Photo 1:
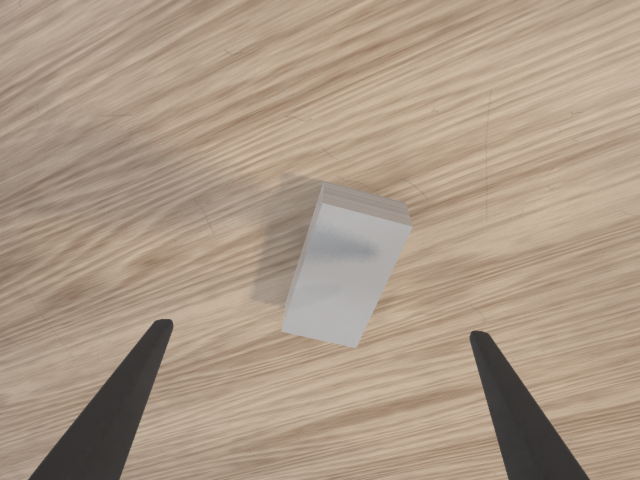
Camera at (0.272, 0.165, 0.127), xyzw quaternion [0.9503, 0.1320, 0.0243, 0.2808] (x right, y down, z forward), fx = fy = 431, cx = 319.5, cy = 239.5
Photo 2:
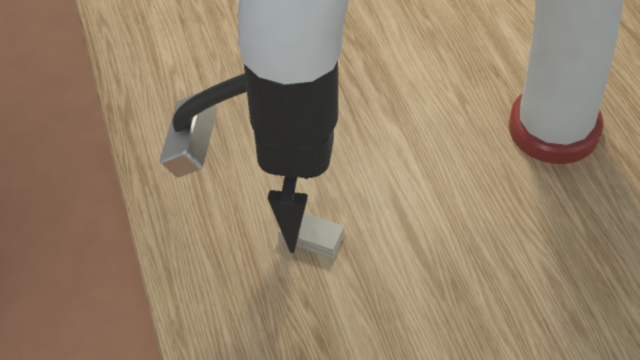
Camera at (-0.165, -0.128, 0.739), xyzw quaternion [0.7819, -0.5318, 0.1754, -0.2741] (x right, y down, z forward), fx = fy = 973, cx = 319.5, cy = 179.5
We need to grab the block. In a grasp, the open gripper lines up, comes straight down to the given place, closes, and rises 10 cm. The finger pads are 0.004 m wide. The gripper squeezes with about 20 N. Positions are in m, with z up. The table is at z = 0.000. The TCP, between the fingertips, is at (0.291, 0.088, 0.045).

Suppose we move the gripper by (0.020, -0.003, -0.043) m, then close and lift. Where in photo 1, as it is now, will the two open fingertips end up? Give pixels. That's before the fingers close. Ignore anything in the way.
(267, 256) and (486, 264)

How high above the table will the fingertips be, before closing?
0.003 m

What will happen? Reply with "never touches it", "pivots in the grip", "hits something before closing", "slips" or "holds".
holds
